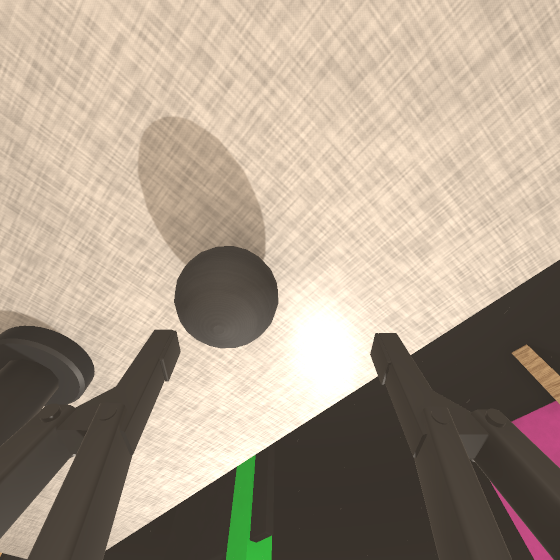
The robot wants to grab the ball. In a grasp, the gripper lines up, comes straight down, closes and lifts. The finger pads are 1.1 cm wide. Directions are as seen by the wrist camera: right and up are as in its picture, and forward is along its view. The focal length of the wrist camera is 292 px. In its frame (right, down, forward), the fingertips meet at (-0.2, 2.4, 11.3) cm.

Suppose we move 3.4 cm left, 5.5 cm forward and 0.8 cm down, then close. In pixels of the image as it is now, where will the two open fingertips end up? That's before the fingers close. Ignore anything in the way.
(152, 335) and (282, 337)

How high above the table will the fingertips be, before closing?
7.8 cm

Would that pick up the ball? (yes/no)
no

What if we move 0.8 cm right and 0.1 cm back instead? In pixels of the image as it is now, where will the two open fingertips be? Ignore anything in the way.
(199, 341) and (394, 344)

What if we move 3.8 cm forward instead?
(204, 325) and (348, 327)

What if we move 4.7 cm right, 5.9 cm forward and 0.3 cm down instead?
(293, 325) and (420, 327)

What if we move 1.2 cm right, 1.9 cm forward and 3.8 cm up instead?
(219, 247) and (385, 250)

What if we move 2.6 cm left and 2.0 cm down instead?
(110, 393) and (304, 396)

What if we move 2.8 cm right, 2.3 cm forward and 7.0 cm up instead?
(255, 180) and (415, 183)

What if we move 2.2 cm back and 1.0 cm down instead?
(154, 387) and (394, 390)

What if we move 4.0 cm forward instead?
(205, 324) and (348, 326)
